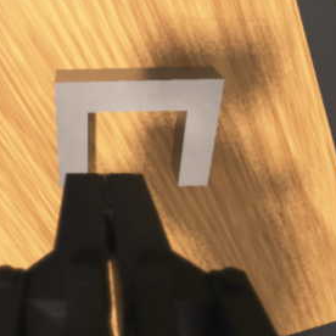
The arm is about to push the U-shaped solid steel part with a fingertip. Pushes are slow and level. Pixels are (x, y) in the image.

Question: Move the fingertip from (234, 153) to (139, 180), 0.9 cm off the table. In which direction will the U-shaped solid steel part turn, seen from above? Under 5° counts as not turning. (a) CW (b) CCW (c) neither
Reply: a

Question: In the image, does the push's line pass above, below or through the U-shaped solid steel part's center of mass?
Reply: Below it

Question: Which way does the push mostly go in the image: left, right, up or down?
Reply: left
